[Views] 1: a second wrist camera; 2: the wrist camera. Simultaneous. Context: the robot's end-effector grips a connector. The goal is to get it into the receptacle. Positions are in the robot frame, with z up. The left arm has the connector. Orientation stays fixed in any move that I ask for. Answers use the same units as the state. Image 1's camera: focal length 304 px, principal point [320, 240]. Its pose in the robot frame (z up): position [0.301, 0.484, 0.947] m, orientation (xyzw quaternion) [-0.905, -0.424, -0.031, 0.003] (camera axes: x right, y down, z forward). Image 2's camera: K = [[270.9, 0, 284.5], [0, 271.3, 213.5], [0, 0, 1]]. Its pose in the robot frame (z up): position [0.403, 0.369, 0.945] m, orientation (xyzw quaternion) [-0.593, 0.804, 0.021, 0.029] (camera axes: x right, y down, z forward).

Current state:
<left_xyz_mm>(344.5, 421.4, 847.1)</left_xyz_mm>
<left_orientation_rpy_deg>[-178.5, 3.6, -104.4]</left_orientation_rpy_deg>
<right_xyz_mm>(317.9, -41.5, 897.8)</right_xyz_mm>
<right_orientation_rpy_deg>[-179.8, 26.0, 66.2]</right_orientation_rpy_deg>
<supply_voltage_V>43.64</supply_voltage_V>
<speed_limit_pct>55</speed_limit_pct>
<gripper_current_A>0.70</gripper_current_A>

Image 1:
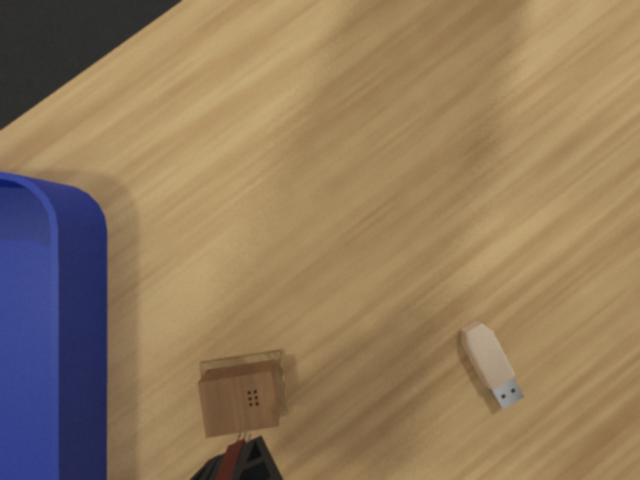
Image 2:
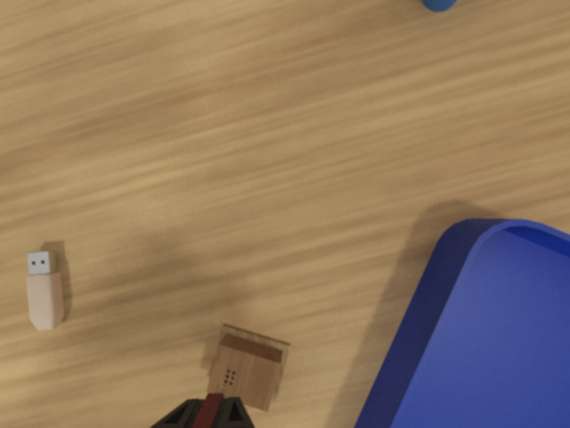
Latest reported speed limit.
55%

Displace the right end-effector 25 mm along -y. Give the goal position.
(317.9, -66.5, 897.8)
